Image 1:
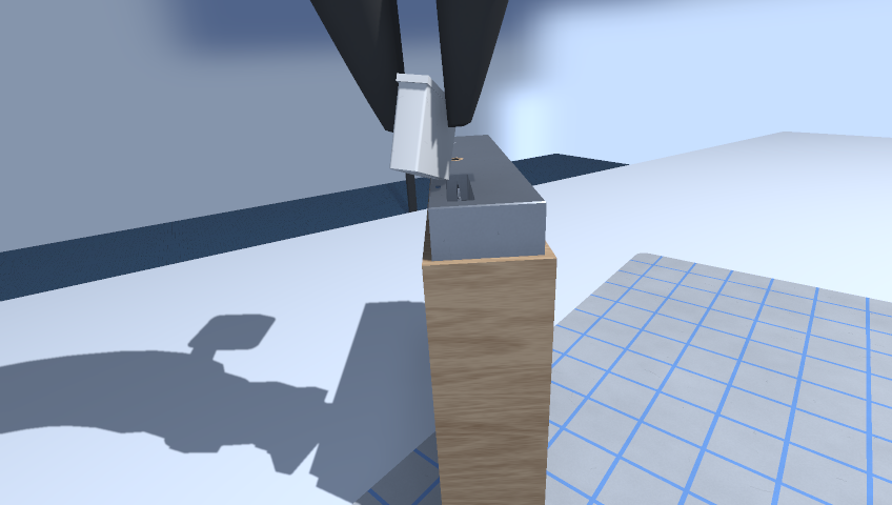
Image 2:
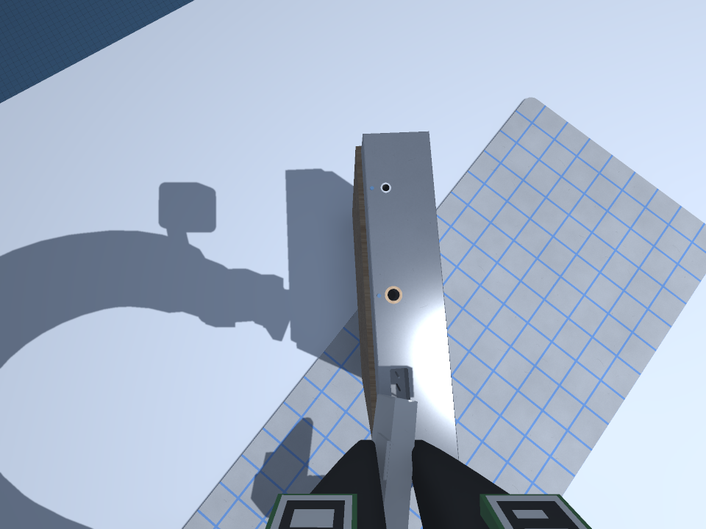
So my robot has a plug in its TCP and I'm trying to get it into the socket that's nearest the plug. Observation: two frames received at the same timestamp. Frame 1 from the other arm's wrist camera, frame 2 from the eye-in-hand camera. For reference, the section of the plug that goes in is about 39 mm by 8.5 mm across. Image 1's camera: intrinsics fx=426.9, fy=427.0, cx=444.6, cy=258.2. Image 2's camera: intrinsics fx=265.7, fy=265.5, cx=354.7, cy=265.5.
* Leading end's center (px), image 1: (422, 175)
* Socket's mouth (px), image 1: (458, 186)
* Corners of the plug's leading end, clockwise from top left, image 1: (388, 168), (416, 172), (449, 180), (427, 178)
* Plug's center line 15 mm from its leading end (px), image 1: (428, 128)
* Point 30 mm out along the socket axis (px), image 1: (454, 94)
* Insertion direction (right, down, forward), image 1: [0.06, 0.92, 0.39]
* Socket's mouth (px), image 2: (401, 411)
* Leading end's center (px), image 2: (380, 443)
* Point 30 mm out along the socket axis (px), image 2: (418, 448)
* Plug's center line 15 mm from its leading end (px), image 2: (391, 453)
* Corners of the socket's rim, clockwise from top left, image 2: (389, 369), (407, 367), (414, 455), (395, 456)
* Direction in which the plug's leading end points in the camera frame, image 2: [-0.20, 0.35, 0.92]
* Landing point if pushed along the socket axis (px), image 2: (378, 435)
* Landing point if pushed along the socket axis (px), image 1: (424, 195)
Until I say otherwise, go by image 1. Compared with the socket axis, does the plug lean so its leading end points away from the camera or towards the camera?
Towards
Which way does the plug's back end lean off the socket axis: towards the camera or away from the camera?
Away
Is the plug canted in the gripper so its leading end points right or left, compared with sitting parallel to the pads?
Left
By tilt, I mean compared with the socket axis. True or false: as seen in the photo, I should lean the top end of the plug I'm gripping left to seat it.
True
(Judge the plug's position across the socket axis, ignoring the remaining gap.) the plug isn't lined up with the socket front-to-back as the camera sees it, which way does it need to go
back, away from the camera
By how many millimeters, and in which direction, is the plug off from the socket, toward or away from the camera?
10 mm toward the camera
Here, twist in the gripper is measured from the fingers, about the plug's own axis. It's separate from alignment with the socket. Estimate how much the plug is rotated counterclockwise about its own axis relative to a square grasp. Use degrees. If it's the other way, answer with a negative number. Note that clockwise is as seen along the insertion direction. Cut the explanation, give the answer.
-10.3
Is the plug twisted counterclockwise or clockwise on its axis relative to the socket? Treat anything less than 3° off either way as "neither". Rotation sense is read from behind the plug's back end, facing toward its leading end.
Clockwise
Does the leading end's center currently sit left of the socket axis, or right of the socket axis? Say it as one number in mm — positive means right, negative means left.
-12
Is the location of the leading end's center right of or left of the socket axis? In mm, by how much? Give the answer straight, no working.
12 mm left
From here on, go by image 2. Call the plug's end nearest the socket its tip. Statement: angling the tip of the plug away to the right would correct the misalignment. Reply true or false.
true
